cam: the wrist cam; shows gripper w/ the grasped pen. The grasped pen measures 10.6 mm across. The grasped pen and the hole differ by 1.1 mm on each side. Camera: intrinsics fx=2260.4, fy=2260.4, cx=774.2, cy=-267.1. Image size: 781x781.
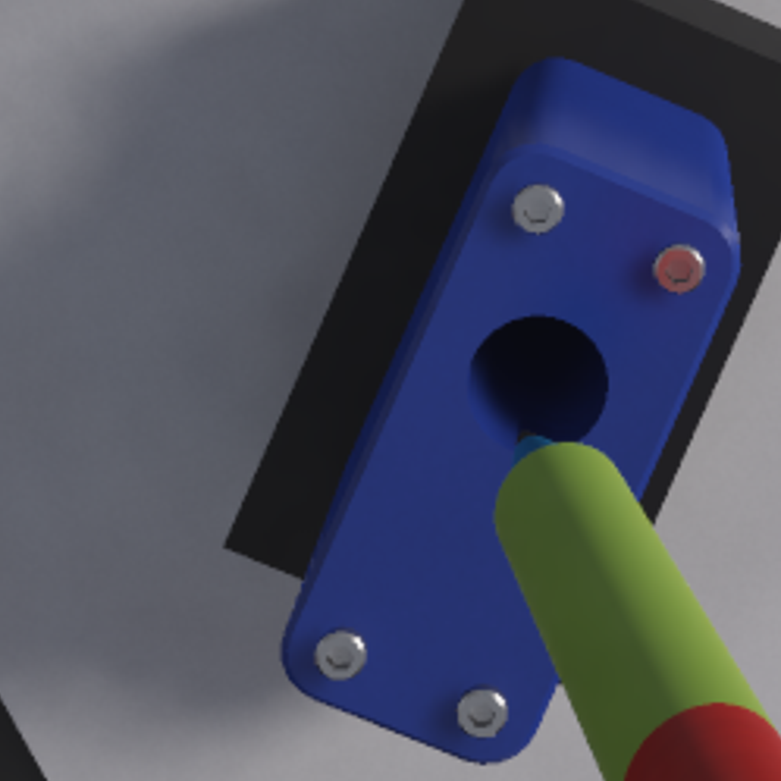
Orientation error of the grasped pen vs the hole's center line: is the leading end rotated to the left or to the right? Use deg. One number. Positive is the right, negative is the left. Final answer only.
-13

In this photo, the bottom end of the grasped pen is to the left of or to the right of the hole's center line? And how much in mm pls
0.5 mm left

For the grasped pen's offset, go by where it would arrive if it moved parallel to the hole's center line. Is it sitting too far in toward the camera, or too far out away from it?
Too far out away from it

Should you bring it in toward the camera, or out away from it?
In toward the camera

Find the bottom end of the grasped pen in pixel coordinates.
x=523, y=437

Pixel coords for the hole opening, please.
x=537, y=385

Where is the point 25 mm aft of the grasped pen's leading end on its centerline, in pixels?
x=582, y=550

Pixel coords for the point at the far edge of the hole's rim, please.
x=526, y=454

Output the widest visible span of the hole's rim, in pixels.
142

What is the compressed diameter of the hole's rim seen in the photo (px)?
138

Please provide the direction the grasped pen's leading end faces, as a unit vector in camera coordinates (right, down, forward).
[-0.28, -0.05, 0.96]

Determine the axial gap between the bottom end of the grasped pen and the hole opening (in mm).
9.4

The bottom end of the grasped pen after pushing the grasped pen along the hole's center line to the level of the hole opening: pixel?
x=529, y=400

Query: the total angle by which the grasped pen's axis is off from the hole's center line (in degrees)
14
